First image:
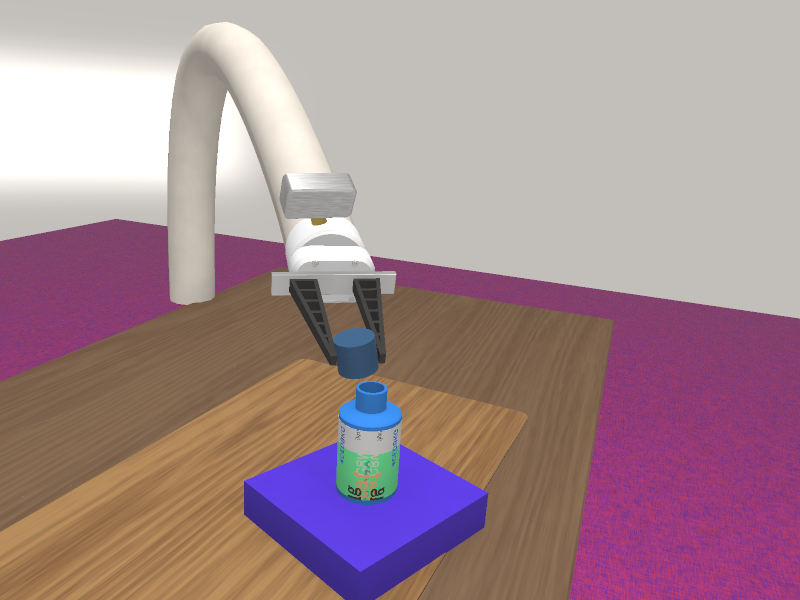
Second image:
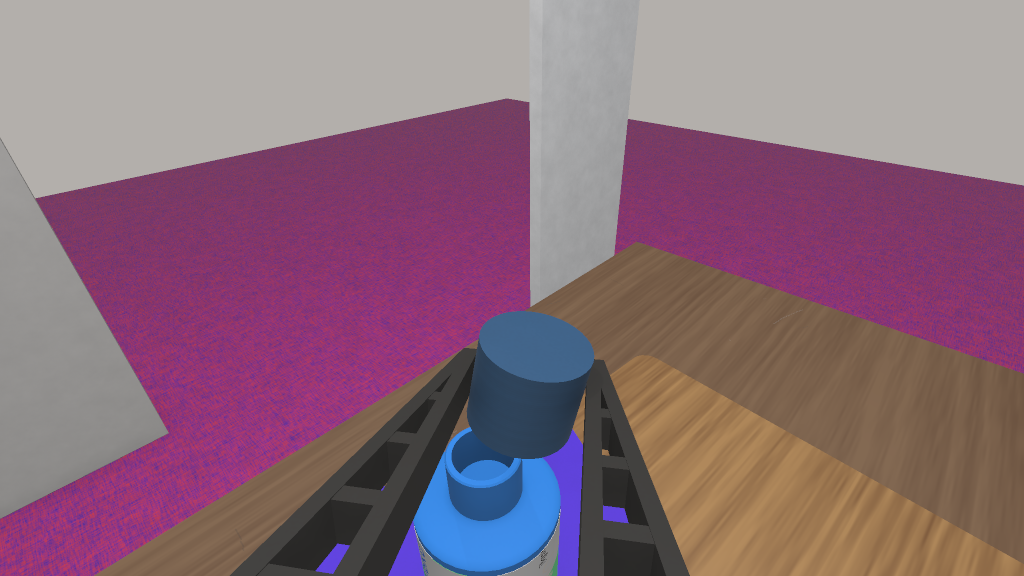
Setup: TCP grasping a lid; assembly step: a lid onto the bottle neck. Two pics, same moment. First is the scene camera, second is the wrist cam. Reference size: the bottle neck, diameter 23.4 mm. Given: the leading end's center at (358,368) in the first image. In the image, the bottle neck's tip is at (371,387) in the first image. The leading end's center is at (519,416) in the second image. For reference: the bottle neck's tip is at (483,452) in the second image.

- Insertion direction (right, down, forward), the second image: [0.02, 0.85, 0.52]
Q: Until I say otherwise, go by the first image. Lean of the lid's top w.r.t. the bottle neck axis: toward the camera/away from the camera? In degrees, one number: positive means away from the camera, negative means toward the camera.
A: -6
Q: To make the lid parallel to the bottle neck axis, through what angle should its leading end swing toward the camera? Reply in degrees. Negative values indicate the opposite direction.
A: 6
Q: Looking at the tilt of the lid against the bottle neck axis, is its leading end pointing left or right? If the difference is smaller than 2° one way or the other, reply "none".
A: Right
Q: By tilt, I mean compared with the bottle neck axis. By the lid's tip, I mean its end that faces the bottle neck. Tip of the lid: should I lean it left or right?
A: Left.
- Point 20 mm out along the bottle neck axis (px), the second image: (479,405)
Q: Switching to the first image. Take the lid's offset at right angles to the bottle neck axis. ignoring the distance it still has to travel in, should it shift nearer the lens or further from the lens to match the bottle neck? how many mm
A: further from the lens, 3 mm
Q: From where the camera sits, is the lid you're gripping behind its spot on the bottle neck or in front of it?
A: In front
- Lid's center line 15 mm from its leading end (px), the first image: (355,350)
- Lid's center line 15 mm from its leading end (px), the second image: (529,376)
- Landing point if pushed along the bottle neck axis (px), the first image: (357,388)
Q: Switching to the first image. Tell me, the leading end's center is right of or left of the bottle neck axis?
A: Left
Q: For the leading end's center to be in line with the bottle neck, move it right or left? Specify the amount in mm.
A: Right, 11 mm
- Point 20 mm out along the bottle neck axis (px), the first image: (373,362)
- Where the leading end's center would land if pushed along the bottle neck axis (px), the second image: (520,454)
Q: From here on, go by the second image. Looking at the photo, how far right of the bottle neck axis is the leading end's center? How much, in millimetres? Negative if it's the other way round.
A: 11
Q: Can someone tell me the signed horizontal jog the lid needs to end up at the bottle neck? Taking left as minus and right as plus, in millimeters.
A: -11 mm
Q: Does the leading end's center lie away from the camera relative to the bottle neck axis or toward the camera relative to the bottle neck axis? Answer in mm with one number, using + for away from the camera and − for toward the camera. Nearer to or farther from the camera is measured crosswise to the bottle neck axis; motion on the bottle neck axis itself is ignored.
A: -2
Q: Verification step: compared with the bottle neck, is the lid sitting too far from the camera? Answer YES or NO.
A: NO
